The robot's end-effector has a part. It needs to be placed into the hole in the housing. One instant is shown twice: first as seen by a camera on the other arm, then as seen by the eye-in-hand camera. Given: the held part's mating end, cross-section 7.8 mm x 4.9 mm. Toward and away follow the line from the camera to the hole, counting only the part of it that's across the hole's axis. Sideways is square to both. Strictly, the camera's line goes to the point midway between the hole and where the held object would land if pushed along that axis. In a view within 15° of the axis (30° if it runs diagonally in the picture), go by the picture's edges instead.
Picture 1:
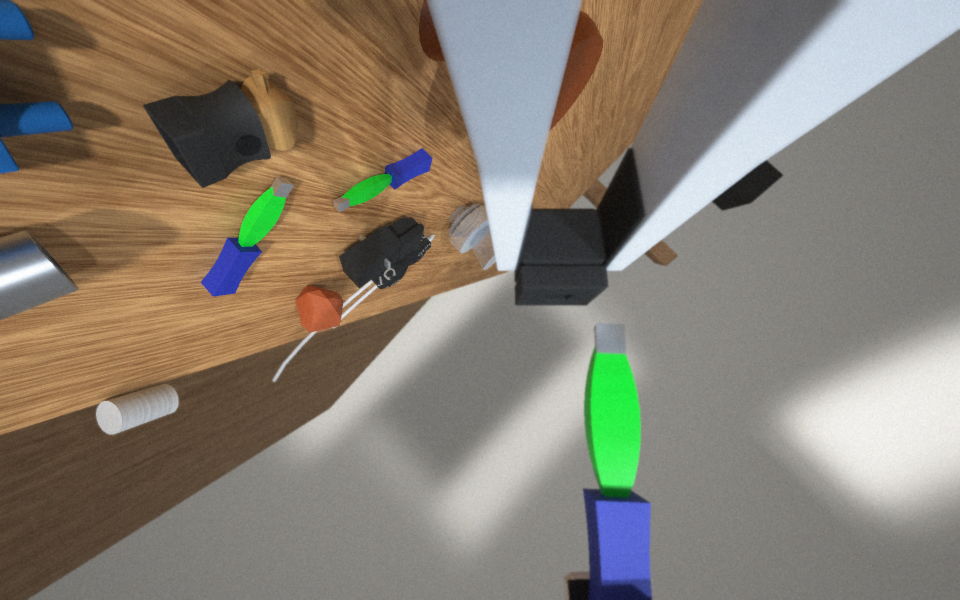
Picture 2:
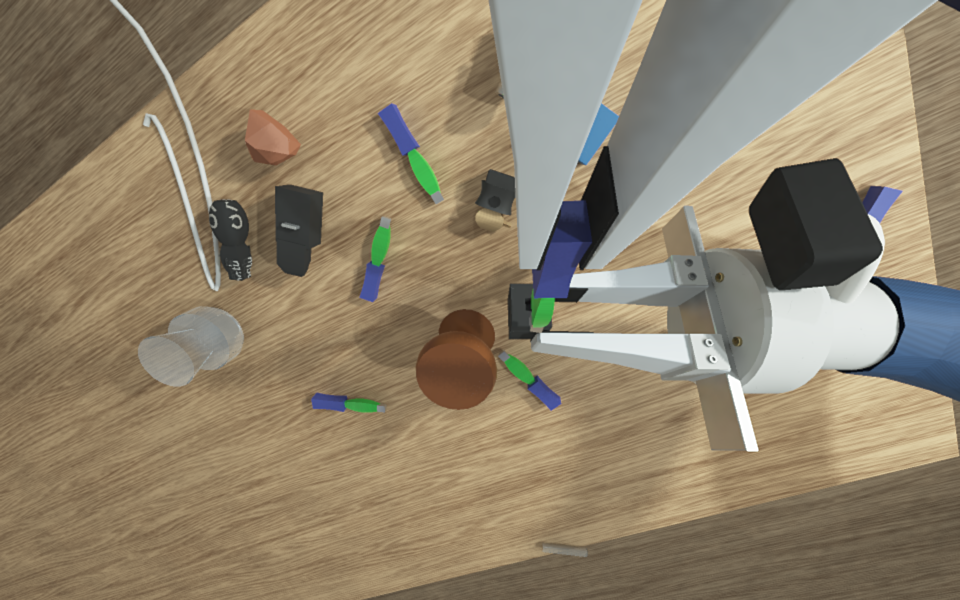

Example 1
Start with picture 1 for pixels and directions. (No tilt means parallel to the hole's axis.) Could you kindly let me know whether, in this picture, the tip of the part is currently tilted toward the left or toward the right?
The tip is tilted toward the right.
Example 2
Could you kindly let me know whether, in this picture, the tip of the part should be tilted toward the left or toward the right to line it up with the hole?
The tip should be tilted toward the left.
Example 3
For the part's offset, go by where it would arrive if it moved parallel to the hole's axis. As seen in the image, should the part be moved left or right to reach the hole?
Left
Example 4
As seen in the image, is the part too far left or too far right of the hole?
Too far right
